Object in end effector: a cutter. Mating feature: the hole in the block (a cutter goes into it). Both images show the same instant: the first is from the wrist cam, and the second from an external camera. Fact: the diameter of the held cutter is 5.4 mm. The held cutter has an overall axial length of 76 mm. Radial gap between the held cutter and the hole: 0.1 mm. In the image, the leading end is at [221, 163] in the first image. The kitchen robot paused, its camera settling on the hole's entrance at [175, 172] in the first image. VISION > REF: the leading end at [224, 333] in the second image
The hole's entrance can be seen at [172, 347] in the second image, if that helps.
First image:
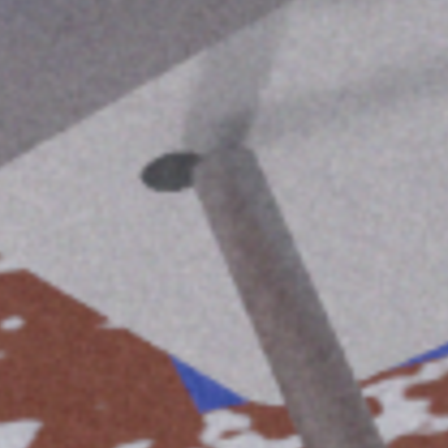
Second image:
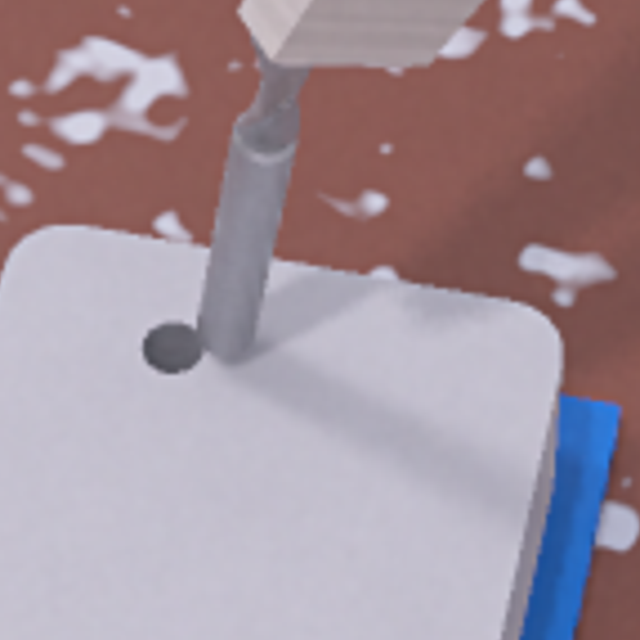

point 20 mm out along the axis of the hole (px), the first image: [210, 374]
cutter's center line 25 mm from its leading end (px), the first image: [328, 410]
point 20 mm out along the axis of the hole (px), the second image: [160, 215]
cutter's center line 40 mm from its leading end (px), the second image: [273, 94]
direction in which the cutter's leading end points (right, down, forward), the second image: [-0.15, 0.40, 0.90]
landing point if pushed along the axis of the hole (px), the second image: [225, 348]
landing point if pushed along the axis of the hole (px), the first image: [216, 141]
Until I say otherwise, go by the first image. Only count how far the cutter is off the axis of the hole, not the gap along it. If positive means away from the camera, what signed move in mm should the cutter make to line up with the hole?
+3 mm
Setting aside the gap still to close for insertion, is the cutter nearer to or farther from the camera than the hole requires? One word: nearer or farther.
nearer
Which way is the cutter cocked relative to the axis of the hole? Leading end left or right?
left
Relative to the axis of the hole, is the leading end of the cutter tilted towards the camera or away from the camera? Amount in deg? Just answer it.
away, 1 deg
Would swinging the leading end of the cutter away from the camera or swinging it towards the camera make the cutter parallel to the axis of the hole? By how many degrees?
towards, 1 deg
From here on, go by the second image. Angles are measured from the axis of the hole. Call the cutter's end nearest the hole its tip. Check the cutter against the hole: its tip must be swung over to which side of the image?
Right
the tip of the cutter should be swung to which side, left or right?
right
